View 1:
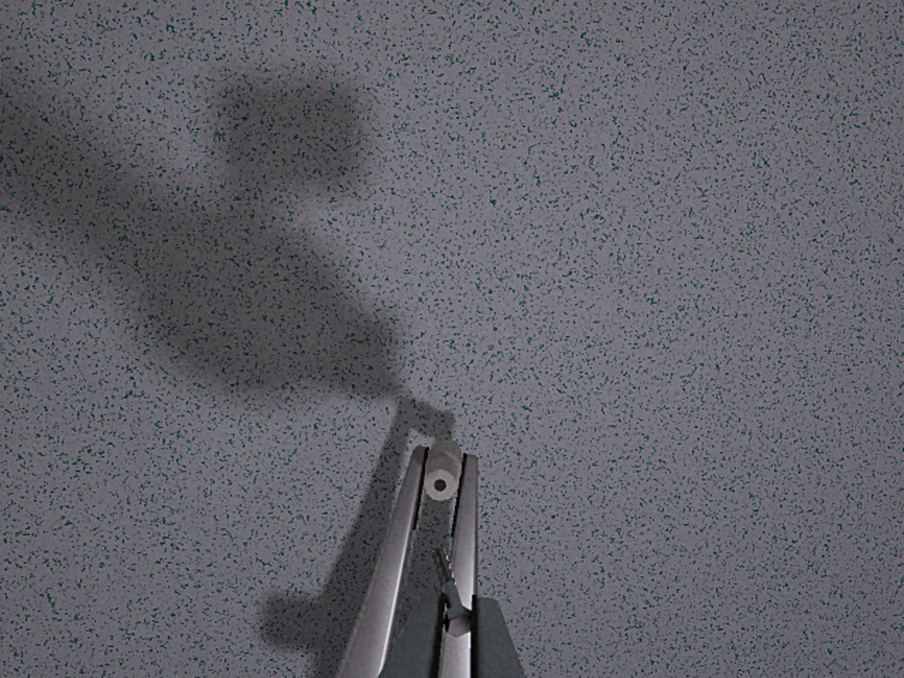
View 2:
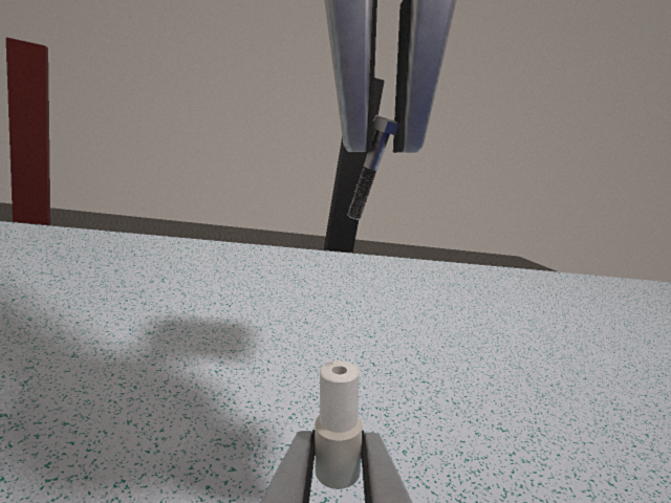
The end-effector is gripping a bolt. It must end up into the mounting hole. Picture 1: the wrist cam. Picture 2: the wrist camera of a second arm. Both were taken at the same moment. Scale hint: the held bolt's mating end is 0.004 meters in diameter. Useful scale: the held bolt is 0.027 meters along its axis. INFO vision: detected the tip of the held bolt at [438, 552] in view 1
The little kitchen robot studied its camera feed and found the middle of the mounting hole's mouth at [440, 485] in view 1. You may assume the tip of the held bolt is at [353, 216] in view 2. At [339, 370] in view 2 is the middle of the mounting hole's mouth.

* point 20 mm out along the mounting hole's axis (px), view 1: [436, 505]
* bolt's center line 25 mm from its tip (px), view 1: [458, 619]
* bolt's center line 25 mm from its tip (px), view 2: [384, 126]
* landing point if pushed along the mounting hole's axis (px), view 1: [447, 490]
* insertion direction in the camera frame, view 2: [-0.01, 0.97, 0.24]
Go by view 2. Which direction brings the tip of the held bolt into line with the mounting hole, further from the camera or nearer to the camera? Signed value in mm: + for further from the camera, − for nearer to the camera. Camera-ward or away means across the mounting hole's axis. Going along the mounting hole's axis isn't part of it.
1.4
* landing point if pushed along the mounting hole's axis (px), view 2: [349, 373]
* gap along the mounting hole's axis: 48.6 mm
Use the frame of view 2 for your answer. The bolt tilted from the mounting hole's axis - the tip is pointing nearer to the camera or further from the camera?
further
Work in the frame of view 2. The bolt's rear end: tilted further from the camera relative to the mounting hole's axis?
no
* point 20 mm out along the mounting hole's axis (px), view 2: [340, 310]
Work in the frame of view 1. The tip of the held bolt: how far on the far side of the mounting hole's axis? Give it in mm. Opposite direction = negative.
1.5
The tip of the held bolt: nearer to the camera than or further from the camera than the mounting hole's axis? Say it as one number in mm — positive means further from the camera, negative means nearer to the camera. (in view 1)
1.5
